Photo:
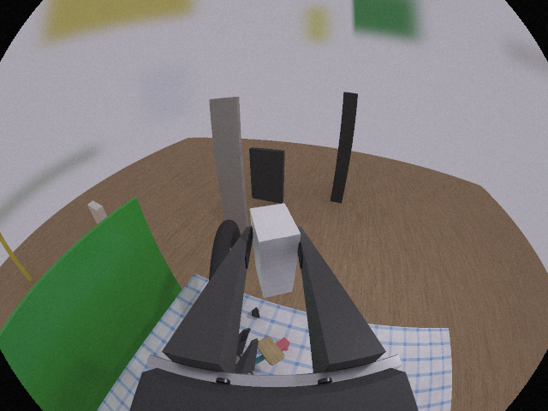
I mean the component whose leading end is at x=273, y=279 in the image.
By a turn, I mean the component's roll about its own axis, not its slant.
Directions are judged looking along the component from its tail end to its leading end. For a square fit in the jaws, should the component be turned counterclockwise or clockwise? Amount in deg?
15° clockwise
